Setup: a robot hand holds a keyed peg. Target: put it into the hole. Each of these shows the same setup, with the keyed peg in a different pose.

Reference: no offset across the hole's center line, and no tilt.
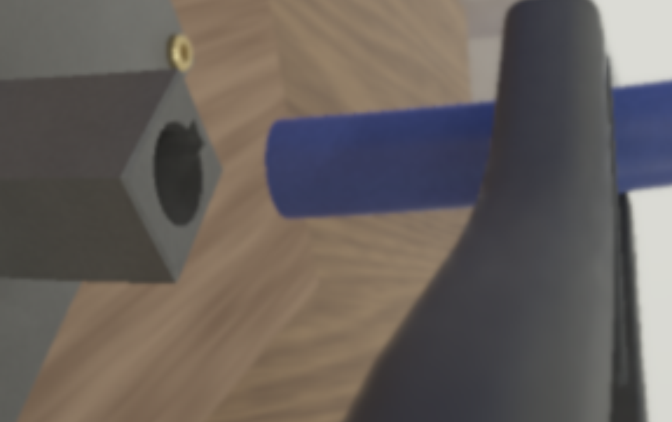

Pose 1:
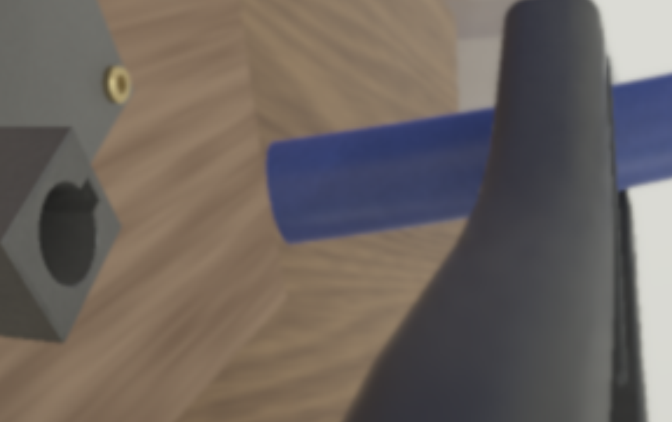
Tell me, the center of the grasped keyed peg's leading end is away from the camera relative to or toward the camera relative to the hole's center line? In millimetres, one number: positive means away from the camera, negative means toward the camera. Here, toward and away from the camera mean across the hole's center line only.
1.0
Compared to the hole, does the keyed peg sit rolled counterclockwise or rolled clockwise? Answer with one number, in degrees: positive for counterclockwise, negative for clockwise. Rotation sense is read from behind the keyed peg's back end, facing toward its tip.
-15
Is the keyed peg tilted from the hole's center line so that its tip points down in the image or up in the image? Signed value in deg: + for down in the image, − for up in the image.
6
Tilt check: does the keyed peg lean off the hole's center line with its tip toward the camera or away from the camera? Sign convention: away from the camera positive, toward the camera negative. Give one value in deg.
-7

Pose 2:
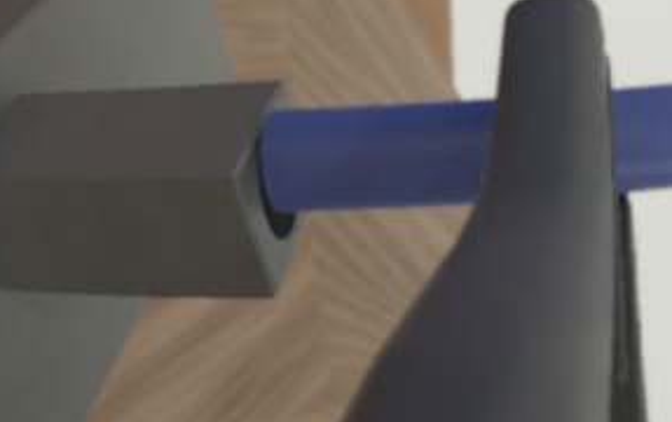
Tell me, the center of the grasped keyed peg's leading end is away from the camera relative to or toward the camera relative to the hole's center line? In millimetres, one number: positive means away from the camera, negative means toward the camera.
-2.3
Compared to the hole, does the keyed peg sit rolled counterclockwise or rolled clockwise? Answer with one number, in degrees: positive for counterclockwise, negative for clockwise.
0
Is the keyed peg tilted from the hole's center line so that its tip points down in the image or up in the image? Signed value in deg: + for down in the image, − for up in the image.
-1
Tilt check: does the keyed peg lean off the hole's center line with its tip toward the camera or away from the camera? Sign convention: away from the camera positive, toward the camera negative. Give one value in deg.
-4

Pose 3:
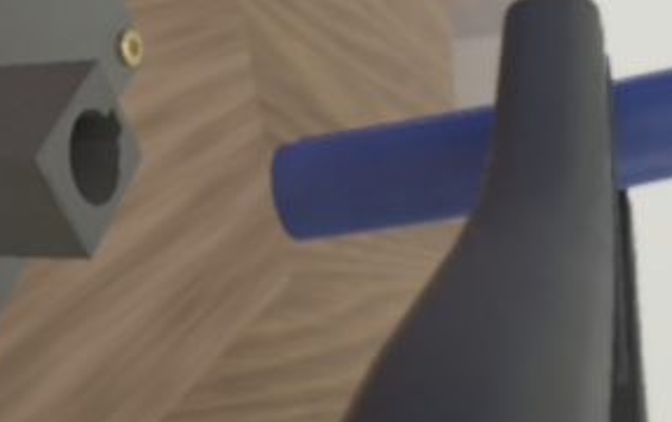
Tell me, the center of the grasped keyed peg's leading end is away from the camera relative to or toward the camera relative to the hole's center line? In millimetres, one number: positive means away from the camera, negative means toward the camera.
-2.0
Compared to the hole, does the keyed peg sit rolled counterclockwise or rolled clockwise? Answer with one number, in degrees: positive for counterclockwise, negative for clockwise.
4
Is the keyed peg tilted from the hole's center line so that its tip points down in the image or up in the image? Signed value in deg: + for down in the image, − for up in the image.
5
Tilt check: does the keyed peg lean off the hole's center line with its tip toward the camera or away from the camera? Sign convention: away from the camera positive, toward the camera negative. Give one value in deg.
2

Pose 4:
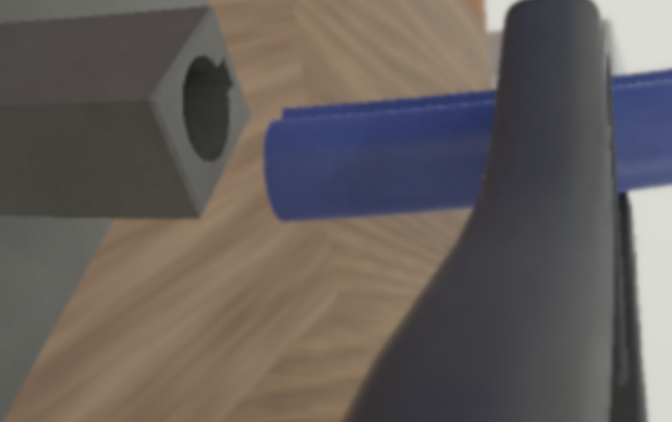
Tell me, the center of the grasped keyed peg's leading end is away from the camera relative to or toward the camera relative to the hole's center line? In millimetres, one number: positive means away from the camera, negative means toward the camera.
-1.9
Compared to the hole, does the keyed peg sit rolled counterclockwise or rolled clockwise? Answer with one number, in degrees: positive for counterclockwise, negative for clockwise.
19
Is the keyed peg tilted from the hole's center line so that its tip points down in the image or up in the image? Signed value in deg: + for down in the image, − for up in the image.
1
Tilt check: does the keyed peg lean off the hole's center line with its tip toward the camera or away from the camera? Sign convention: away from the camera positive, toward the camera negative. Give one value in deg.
-5

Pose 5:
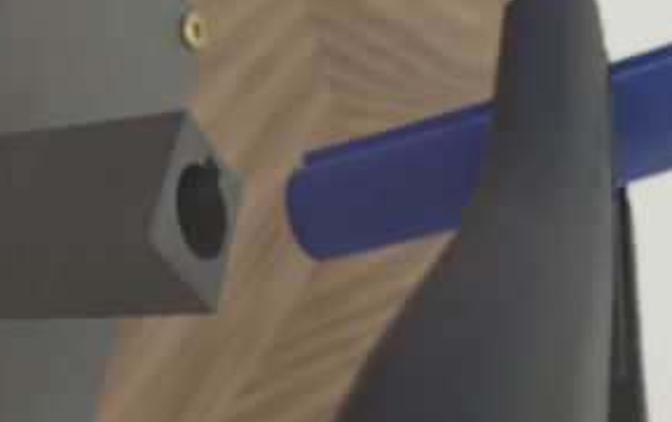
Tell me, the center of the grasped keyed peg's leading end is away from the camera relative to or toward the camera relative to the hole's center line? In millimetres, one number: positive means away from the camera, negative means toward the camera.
-1.3
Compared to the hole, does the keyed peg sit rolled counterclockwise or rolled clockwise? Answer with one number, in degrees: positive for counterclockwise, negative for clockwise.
16
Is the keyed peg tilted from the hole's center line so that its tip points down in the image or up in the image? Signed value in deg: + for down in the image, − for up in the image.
6
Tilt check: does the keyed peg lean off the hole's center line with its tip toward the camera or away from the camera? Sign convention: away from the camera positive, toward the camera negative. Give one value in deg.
6

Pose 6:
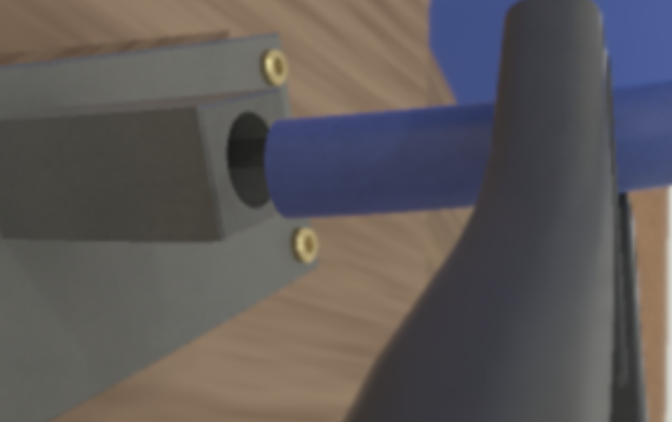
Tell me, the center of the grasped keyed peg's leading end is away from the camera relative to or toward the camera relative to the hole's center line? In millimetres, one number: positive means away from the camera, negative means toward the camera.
-8.0
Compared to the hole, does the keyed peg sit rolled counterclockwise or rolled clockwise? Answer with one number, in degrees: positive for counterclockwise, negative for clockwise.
4
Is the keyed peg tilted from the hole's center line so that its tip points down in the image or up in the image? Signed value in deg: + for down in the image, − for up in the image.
0
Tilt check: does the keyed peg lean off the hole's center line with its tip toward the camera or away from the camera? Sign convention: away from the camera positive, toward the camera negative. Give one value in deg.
-9
